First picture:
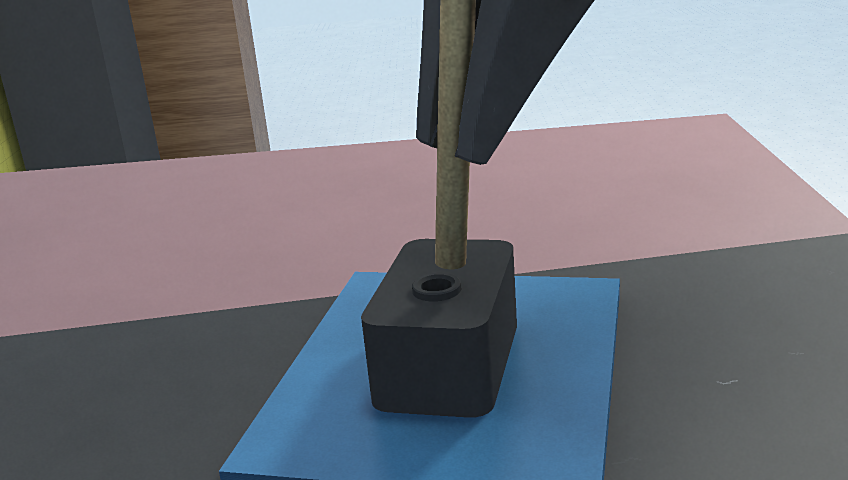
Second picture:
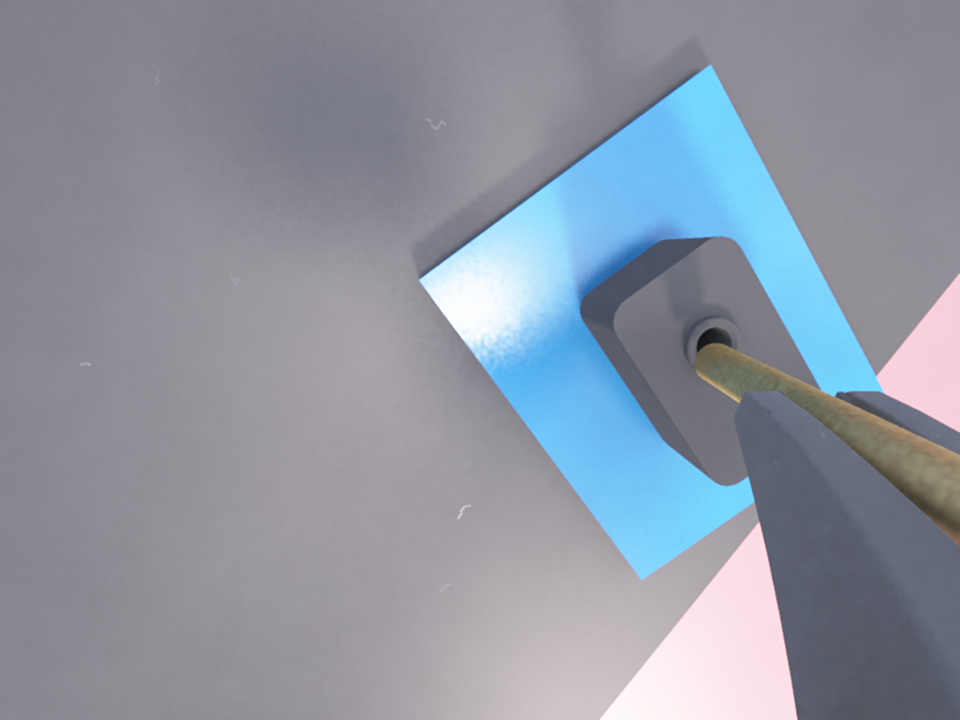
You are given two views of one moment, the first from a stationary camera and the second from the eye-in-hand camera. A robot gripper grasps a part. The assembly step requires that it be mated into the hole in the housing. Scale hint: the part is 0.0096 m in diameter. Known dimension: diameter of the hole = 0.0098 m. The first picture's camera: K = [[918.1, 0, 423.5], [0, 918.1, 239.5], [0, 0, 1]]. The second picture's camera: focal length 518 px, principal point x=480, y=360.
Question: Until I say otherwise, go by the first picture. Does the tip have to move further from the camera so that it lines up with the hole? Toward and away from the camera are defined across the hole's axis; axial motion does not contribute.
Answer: Yes
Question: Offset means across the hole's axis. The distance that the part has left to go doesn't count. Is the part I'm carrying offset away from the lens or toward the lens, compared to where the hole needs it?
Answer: It's offset toward the lens.
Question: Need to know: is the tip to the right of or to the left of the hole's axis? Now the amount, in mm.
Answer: Right, 4.9 mm
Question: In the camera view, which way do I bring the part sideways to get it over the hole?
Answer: To the left
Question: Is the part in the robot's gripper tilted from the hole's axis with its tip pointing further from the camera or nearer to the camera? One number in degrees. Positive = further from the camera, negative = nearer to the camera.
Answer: 3
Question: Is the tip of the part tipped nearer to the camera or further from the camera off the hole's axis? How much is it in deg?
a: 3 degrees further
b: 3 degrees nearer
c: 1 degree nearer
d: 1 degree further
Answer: a
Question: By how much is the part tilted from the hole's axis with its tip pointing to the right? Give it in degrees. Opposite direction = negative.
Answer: -5
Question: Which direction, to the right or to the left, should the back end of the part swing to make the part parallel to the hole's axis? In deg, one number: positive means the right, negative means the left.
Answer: -5
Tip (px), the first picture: x=450, y=262
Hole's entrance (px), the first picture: x=436, y=282
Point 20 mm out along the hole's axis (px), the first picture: x=431, y=223
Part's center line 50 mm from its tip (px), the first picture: x=455, y=104
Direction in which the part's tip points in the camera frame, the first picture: [-0.01, 0.90, 0.44]
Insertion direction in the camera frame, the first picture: [0.08, 0.92, 0.39]
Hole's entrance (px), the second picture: x=716, y=346
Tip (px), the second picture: x=713, y=362
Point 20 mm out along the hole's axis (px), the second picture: x=765, y=362
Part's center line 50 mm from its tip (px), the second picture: x=857, y=443
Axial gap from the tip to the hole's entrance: 7.5 mm
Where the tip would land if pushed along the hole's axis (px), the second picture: x=698, y=356
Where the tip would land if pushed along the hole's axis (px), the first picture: x=452, y=284
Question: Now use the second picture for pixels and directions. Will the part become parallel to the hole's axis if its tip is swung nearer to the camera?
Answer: Yes
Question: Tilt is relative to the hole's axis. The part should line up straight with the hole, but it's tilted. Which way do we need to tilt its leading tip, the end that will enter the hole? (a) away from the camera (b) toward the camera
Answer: b
